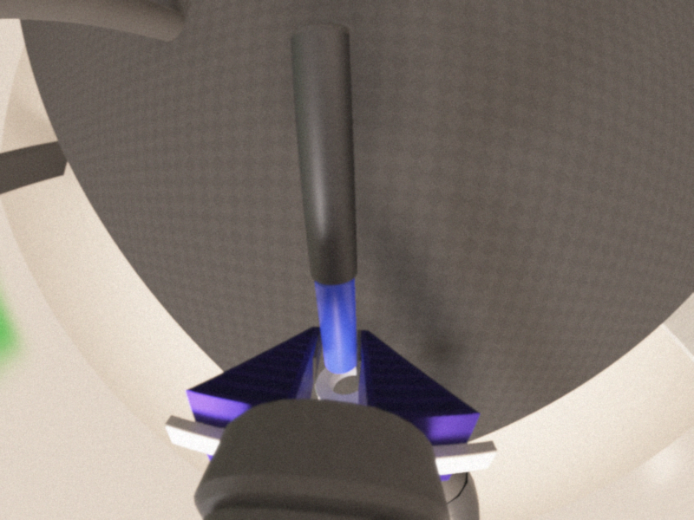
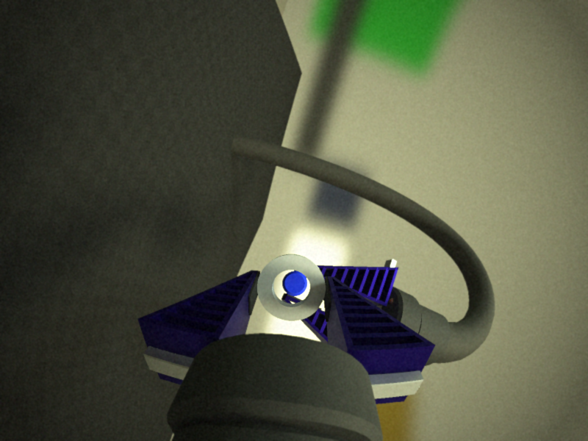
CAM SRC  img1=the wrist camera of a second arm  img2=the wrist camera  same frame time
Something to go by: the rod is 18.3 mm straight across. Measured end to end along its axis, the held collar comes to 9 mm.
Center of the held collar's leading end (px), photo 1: (347, 380)
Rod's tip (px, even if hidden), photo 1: (341, 363)
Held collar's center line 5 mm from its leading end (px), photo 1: (349, 385)
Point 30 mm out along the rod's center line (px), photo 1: (343, 392)
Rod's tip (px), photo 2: (294, 283)
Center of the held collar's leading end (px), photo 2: (291, 286)
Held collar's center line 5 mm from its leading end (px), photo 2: (291, 287)
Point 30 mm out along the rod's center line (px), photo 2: (294, 281)
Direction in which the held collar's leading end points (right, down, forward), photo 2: [0.03, 0.08, 1.00]
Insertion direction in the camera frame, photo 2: [0.01, 0.28, 0.96]
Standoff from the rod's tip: 17.0 mm
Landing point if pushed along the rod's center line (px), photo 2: (292, 286)
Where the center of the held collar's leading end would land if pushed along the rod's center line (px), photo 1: (346, 362)
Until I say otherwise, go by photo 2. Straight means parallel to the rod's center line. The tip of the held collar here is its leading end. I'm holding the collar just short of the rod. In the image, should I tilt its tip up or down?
Down
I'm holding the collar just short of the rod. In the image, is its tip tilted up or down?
Up
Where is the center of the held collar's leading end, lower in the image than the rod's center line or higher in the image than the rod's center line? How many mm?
2.4 mm lower
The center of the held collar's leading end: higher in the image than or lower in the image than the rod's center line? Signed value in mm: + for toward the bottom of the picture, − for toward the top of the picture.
2.4
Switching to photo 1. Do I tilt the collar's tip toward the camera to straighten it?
Yes.
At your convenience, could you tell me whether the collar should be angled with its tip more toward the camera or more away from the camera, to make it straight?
Toward
